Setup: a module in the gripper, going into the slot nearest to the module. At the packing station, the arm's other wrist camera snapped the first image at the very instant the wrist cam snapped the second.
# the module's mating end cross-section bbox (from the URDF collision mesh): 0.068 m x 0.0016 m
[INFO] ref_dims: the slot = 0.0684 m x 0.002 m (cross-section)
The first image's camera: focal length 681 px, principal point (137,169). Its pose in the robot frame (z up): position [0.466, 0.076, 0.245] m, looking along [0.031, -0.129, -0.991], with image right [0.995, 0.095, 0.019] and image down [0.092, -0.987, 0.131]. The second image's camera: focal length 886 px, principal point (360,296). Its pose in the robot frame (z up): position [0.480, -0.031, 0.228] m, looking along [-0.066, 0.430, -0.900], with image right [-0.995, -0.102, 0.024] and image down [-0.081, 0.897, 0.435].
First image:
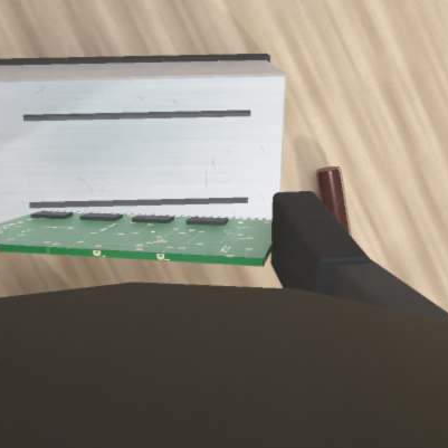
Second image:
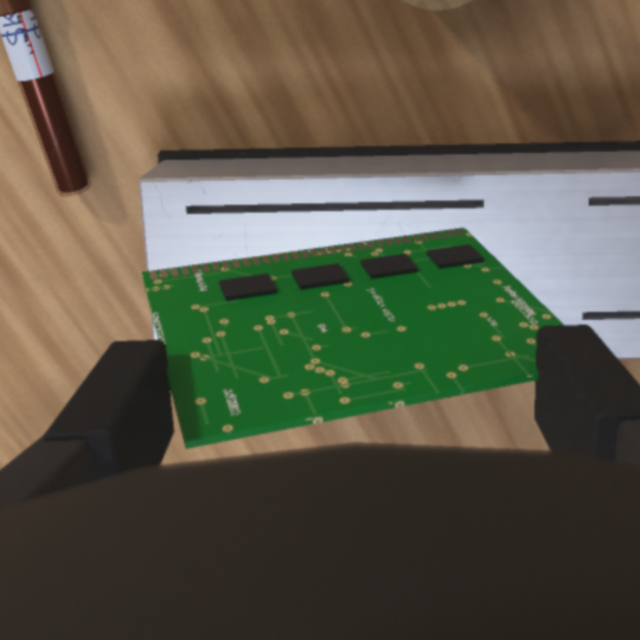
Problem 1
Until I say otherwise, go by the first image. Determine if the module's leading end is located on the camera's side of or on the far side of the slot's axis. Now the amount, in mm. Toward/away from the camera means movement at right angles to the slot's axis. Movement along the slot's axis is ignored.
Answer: Camera's side, 4 mm
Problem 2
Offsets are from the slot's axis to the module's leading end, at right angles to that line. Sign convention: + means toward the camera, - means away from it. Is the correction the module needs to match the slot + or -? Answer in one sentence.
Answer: The correction is -.
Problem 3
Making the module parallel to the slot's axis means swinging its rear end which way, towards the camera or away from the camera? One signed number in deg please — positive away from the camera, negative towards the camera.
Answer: 15
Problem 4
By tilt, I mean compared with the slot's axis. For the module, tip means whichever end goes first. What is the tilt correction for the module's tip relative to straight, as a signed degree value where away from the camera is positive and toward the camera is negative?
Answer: -15°
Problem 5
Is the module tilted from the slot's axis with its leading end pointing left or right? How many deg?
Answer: Right, 16°
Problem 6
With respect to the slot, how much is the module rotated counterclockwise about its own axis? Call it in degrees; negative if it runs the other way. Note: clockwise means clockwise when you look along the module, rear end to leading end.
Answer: 1
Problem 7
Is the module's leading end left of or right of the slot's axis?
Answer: Right
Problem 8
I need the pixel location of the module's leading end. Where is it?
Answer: (158,216)
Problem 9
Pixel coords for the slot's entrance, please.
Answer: (138,202)
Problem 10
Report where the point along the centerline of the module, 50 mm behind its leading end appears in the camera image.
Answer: (98,249)
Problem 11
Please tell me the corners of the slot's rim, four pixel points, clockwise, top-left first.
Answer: (31,202), (245,197), (245,203), (32,208)
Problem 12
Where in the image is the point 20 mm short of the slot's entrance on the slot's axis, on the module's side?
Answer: (140,226)
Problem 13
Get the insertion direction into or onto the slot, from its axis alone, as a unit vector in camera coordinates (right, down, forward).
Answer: [-0.02, -0.29, 0.96]
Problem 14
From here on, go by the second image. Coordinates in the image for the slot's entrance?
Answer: (335,206)
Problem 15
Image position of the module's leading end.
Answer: (311,251)
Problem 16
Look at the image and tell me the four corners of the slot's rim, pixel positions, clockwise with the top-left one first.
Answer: (189,205), (480,199), (480,208), (190,214)
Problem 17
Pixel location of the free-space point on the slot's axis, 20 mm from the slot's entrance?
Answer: (334,225)
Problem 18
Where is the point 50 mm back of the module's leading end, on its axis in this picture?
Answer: (397,386)
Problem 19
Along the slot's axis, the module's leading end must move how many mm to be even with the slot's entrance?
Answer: 25 mm
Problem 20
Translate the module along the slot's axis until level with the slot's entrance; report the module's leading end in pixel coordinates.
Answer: (314,226)
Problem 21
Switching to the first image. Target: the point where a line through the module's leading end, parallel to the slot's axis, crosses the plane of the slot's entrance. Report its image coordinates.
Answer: (154,189)
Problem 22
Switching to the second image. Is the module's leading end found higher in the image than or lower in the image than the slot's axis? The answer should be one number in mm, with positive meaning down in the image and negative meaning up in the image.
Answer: 4
